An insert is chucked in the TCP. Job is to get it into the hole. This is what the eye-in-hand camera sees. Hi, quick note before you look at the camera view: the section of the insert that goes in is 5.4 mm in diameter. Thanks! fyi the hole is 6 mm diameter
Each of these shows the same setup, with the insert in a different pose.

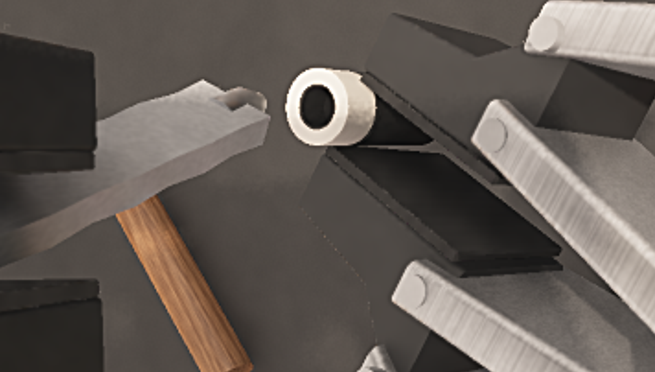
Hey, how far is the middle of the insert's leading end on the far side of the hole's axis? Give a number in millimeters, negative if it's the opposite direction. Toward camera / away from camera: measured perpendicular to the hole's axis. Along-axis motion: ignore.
0.1
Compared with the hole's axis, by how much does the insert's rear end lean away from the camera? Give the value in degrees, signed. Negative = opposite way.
-7
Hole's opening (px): (316, 106)

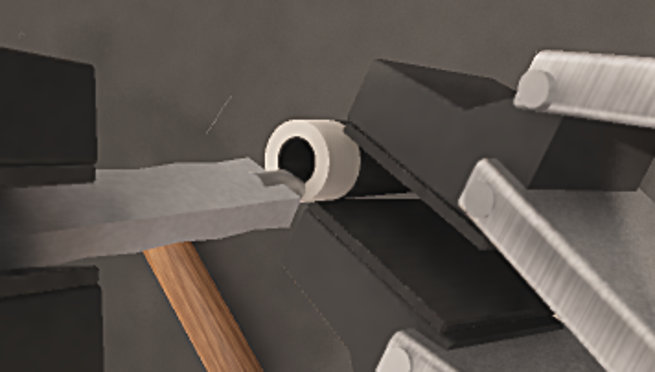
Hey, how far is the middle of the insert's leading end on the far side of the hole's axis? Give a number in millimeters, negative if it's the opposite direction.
-0.2
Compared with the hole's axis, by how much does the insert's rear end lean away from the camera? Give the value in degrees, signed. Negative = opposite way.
1
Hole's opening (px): (296, 161)

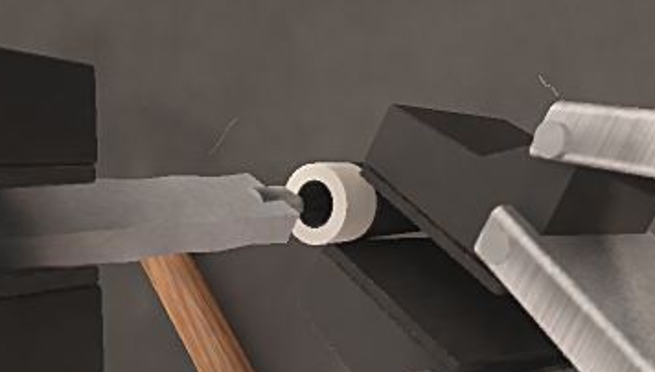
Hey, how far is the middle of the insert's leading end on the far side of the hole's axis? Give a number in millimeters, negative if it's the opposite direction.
0.0
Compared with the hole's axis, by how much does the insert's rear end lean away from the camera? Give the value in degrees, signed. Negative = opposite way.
0
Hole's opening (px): (314, 204)

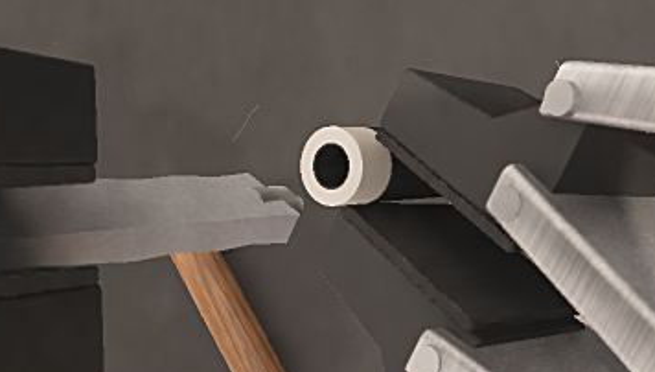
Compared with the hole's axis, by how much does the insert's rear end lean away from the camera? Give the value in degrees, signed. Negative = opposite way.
-1
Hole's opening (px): (331, 166)

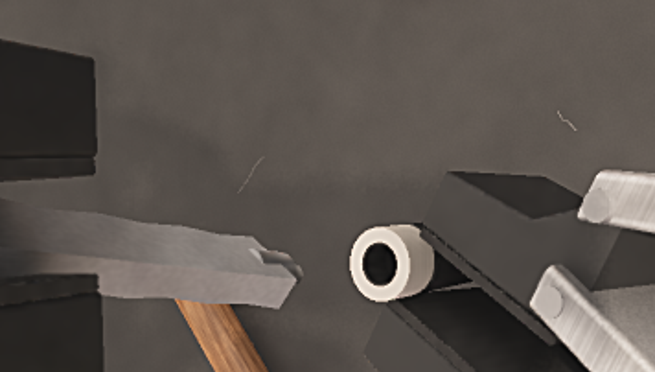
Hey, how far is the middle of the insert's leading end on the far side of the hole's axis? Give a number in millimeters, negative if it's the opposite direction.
-1.6
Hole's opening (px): (379, 264)

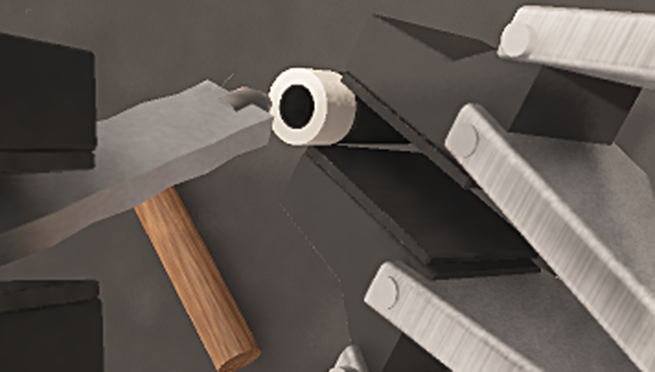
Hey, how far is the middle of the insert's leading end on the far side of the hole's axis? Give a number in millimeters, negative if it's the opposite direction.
-4.5
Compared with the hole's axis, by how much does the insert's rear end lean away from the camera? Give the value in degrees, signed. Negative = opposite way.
-7
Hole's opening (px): (296, 106)

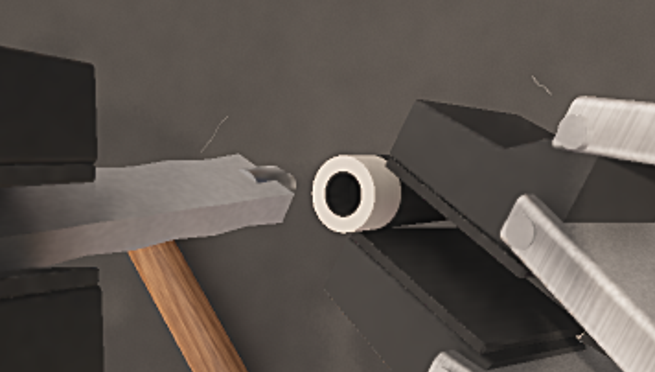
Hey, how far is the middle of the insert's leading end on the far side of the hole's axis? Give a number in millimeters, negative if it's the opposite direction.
-0.1
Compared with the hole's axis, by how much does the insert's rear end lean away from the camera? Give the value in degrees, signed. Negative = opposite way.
0
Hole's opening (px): (343, 194)

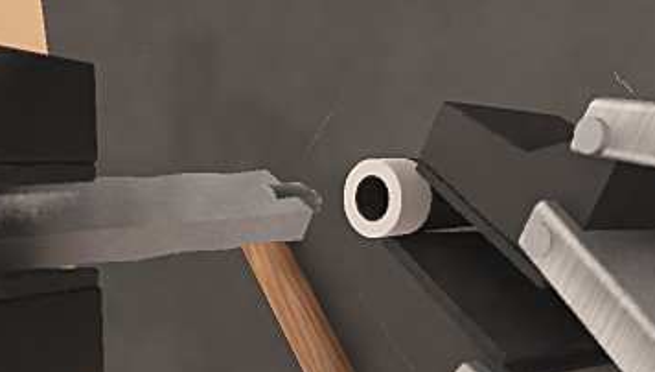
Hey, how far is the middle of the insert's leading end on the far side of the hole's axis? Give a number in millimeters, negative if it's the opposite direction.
0.0
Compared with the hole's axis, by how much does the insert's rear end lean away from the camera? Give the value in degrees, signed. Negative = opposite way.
0
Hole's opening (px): (372, 198)
